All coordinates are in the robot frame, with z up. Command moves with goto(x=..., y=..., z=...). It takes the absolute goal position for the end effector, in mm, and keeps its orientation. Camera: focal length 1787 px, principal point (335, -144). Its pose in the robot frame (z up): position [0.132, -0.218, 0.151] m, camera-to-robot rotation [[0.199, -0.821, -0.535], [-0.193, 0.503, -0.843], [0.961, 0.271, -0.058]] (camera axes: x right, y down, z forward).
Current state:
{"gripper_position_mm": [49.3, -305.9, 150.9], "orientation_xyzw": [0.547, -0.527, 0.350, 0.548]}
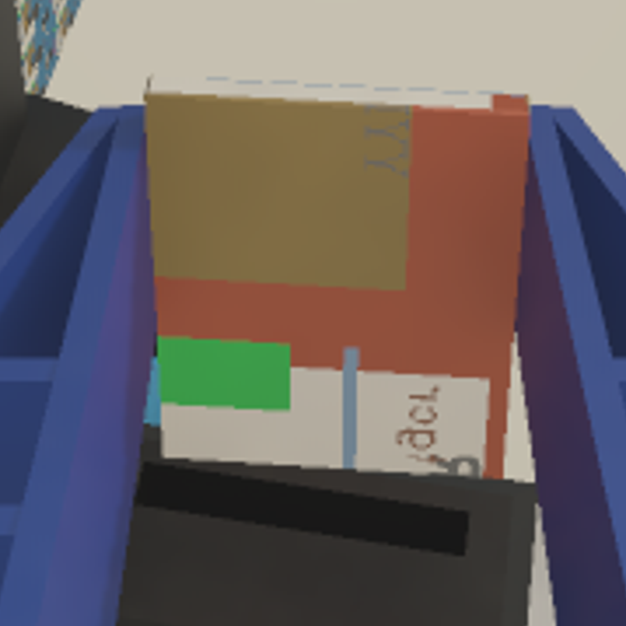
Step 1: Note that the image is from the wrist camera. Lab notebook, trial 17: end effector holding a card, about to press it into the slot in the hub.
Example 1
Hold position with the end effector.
goto(x=49.3, y=-305.9, z=150.9)
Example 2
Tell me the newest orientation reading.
[0.547, -0.527, 0.350, 0.548]
